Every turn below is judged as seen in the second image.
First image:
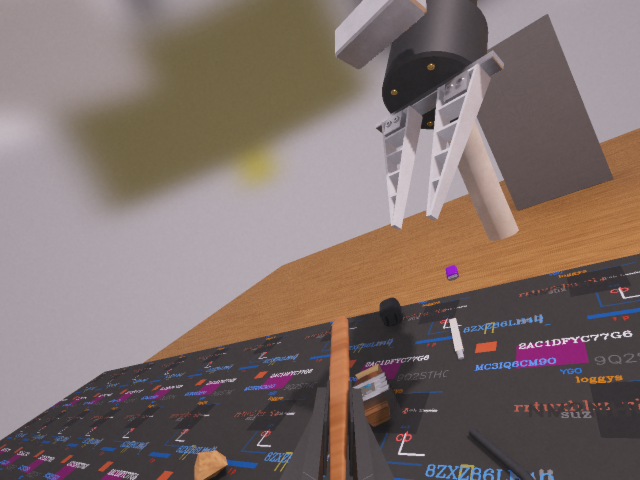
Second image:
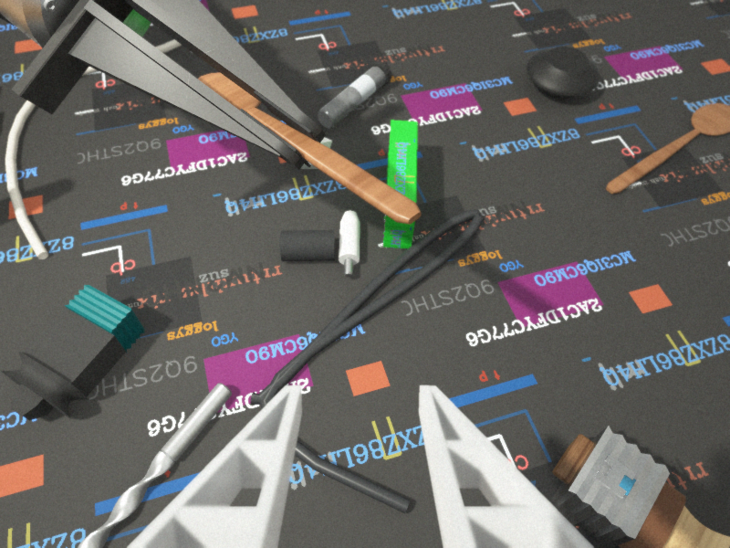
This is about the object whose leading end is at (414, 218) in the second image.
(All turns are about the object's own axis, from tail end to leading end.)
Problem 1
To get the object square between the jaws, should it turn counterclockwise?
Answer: Yes
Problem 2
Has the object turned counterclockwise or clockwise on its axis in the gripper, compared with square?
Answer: Clockwise
